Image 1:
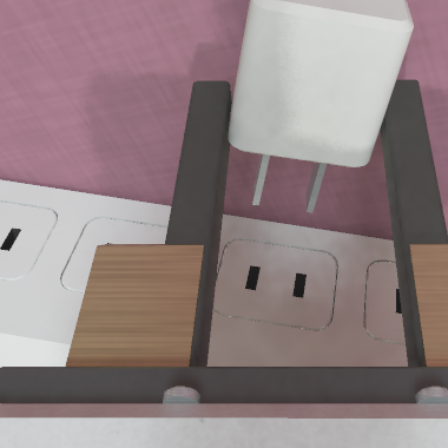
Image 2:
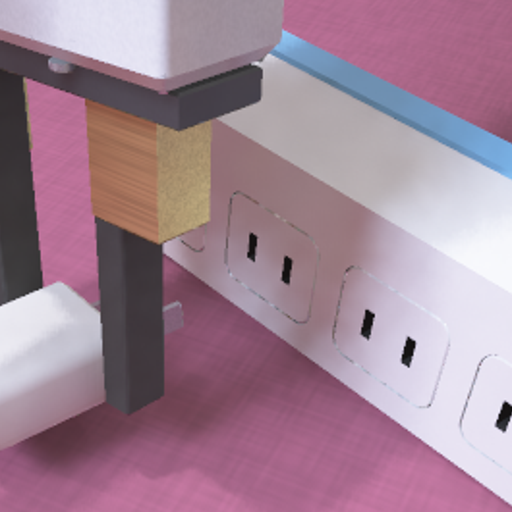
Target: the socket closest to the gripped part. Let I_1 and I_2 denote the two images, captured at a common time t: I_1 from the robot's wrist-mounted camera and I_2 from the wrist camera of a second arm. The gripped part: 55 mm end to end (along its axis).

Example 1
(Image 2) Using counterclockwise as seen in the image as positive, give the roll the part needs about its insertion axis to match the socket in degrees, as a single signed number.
-7.2

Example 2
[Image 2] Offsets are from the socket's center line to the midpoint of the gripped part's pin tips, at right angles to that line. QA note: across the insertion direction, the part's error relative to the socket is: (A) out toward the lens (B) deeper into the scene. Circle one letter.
A

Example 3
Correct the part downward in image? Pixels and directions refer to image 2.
Yes

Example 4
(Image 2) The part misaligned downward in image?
No

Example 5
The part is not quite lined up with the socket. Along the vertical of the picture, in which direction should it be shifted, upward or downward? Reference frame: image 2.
Downward

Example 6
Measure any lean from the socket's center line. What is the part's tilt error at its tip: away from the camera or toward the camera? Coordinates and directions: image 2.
The tip is off by 7.4° toward the camera.

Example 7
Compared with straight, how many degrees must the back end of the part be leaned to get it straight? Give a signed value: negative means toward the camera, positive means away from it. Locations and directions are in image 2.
-7.4°

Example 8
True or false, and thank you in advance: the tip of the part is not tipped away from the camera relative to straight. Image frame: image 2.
True
